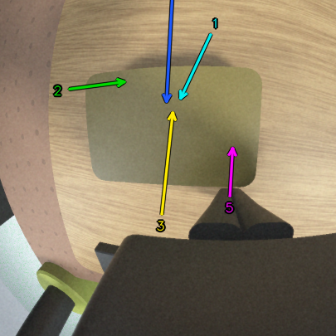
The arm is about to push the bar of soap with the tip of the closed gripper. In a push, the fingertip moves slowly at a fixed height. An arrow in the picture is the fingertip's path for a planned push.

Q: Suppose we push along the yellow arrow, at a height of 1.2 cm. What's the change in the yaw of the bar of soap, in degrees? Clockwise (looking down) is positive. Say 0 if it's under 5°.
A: 0
